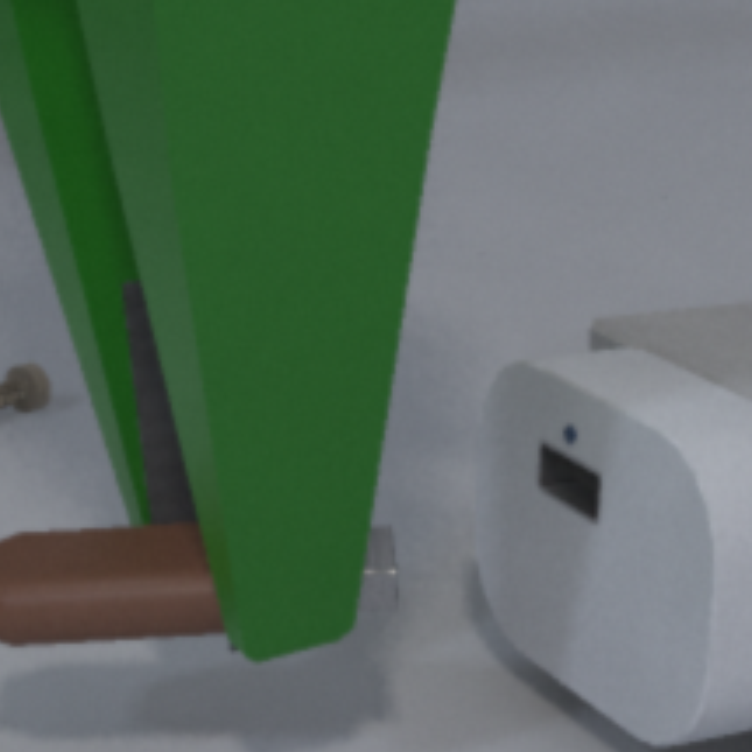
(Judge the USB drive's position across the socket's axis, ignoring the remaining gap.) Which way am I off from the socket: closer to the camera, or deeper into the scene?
Closer to the camera.
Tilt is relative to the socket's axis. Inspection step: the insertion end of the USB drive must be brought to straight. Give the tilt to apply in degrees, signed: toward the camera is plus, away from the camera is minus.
-23.4°
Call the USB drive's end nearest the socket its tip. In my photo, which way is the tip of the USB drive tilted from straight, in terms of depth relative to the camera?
Toward the camera
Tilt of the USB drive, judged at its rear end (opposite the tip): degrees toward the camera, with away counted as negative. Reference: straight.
-23.4°
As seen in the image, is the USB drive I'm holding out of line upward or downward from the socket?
downward
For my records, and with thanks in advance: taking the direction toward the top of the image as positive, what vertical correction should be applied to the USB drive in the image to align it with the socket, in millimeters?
+6 mm
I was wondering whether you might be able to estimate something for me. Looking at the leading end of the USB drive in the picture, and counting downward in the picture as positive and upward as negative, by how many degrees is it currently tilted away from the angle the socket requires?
+5.1°
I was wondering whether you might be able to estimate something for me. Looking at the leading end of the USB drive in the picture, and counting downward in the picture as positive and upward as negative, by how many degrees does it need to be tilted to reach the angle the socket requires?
-5.1°
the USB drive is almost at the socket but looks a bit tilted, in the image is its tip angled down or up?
its tip is angled down.
